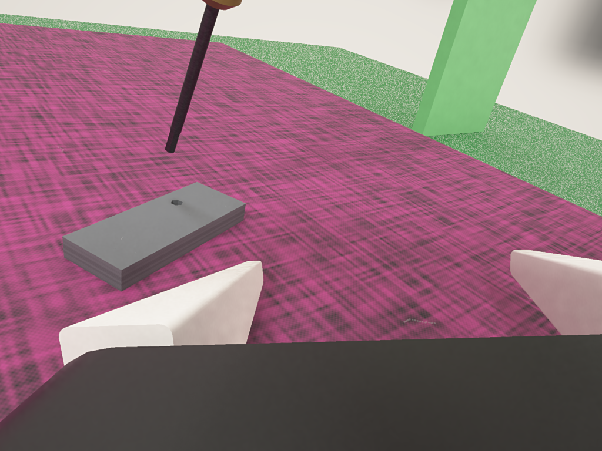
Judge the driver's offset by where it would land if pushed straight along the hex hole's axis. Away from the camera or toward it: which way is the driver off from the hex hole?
away
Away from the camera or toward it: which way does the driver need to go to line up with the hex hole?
toward
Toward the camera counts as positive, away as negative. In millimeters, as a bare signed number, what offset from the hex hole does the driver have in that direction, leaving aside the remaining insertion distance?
-3.4
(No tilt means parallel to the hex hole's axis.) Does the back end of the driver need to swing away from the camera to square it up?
Yes
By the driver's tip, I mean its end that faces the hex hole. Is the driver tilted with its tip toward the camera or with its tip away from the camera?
It's tilted 18° with its tip away from the camera.
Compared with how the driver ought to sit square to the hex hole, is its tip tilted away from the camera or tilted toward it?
Away from the camera
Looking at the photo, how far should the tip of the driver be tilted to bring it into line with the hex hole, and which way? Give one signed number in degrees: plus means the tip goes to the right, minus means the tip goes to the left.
11°
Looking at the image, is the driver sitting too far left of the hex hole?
Yes
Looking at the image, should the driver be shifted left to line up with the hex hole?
No
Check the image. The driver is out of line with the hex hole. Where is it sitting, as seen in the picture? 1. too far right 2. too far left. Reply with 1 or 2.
2
